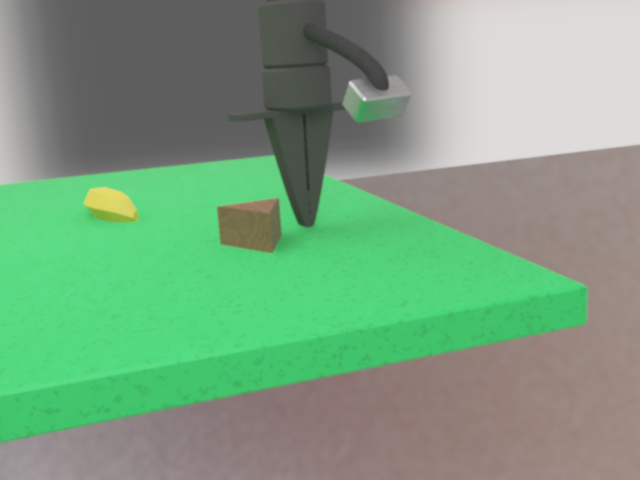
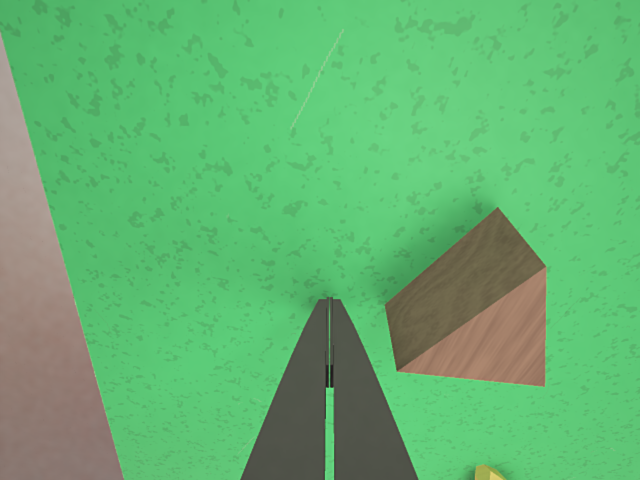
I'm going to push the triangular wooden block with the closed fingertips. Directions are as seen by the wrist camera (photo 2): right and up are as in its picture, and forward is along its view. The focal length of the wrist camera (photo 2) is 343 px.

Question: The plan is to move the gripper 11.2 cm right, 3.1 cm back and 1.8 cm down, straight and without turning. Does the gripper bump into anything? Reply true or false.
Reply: true

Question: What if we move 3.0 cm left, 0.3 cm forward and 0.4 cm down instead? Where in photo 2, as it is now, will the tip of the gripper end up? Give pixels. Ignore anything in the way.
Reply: (264, 315)

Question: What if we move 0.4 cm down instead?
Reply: (329, 316)

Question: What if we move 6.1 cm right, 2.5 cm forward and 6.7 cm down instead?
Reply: (442, 424)
